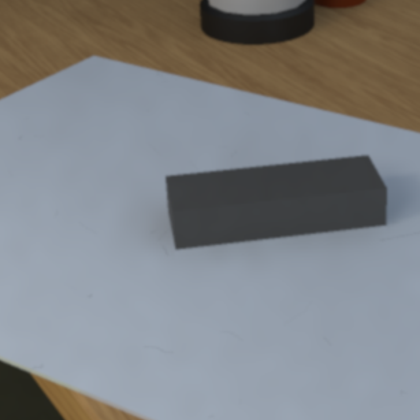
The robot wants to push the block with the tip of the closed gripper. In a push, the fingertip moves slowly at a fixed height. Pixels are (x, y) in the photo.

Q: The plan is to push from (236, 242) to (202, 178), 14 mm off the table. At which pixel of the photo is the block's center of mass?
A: (275, 200)

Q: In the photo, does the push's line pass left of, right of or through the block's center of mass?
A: Left of it

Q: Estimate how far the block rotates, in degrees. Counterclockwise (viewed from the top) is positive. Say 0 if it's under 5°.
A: -48
